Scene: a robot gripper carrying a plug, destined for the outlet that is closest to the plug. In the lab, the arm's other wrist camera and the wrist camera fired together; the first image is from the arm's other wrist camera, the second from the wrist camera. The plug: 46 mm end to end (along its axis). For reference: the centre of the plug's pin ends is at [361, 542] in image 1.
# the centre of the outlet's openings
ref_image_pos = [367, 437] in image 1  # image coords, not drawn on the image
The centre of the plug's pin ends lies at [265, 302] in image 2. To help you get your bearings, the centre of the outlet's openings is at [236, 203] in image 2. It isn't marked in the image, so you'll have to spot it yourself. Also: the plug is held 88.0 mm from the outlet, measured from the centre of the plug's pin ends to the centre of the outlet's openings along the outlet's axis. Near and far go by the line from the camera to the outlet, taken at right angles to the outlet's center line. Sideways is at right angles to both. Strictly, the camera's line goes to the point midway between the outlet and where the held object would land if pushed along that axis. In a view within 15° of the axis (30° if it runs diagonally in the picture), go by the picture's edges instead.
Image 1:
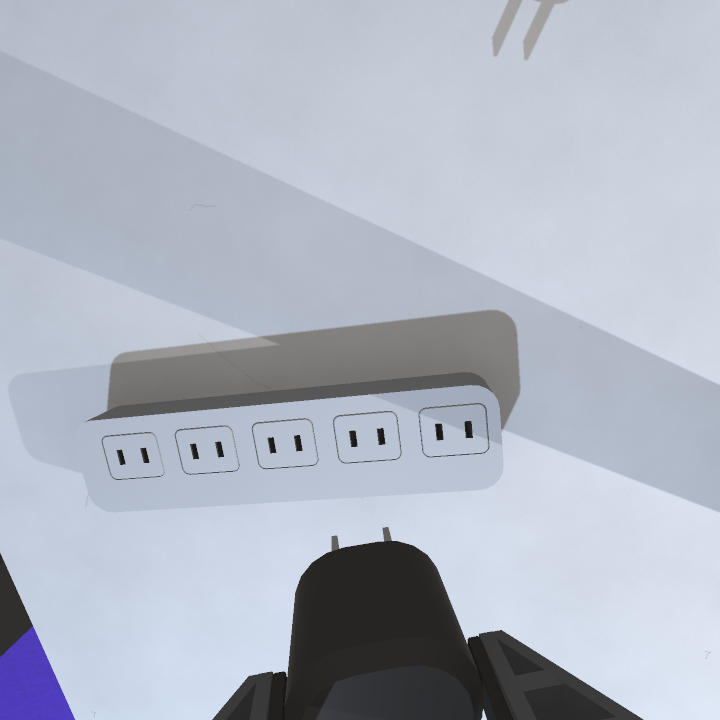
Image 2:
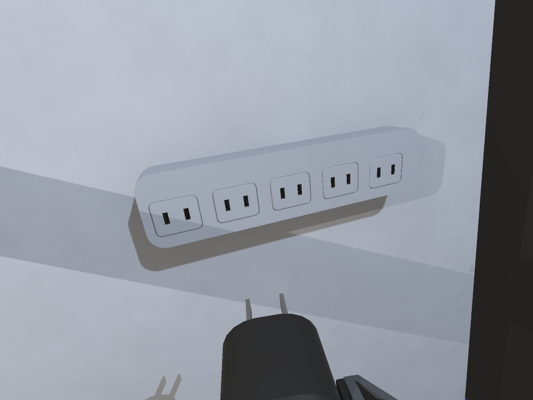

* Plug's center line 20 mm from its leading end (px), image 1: [369, 599]
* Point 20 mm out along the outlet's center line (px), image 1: [362, 456]
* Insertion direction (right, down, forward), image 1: [0.11, -0.21, 0.97]
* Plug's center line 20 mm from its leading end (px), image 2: [271, 347]
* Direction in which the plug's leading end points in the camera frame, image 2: [-0.10, -0.36, 0.93]
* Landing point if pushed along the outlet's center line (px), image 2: [226, 217]
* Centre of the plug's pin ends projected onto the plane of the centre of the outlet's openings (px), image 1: [382, 419]

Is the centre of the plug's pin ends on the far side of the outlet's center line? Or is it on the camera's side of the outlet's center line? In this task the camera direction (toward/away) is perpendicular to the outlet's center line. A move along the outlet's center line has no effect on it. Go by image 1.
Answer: Camera's side

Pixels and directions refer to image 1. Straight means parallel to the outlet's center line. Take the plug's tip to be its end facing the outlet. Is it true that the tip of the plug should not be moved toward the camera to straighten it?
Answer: No

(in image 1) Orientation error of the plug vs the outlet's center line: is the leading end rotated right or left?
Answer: Left

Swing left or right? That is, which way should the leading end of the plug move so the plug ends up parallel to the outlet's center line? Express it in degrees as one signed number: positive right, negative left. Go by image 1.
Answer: +10.4

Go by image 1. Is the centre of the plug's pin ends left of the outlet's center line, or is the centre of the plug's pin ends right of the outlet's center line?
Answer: Right

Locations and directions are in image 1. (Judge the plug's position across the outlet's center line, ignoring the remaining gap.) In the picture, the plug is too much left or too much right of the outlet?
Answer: Too much right
